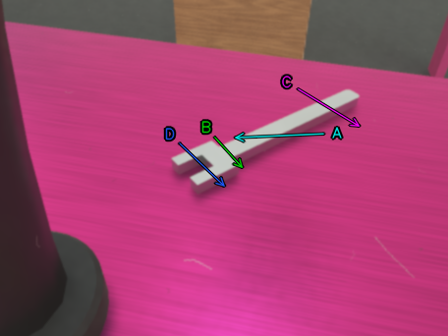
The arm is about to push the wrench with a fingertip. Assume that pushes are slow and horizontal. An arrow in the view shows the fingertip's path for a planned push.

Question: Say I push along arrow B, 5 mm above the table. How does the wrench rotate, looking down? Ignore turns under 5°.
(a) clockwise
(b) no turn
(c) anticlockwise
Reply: c
